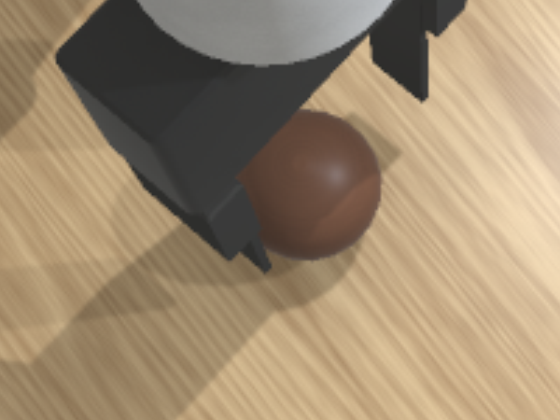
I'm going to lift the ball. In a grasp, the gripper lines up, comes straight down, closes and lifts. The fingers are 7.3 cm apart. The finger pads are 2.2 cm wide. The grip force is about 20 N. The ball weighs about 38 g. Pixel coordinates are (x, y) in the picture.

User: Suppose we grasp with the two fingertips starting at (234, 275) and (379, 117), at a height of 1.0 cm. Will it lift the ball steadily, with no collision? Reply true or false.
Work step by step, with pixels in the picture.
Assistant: Way in: clear.
The fingers overlap it by 4.0 cm from their tips.
Width at the pads: 4.8 cm
Once gripped, the pads press on it head-on.
Weight: about 38 g
Center of mass: (306, 185), 0.1 cm horizontally from the middle of where it's gripped
The pads can hold that.
Answer: true
